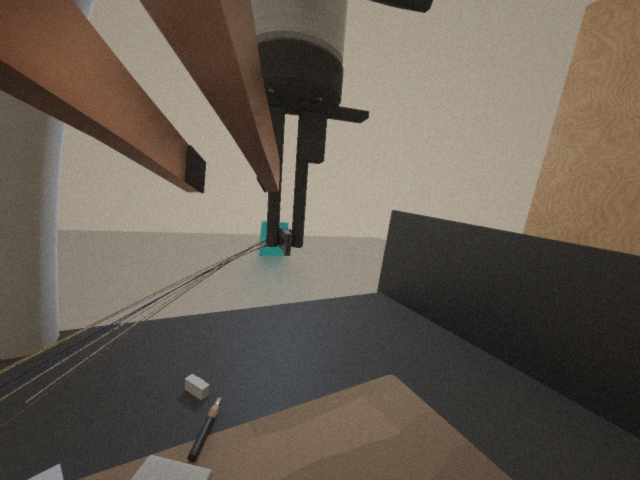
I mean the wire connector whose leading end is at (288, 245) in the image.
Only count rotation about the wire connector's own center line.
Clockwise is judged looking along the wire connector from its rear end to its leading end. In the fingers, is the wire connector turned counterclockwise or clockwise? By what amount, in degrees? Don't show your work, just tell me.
0.0°
